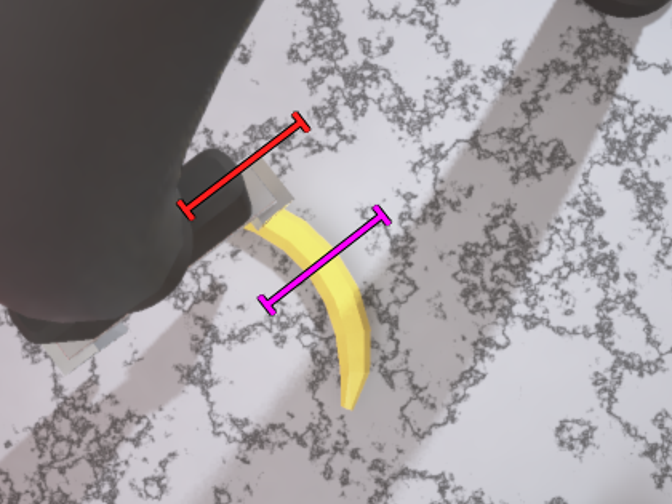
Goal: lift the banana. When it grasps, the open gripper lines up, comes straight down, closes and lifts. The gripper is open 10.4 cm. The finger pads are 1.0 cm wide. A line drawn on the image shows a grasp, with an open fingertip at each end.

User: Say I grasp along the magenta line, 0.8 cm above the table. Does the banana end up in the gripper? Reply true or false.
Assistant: true
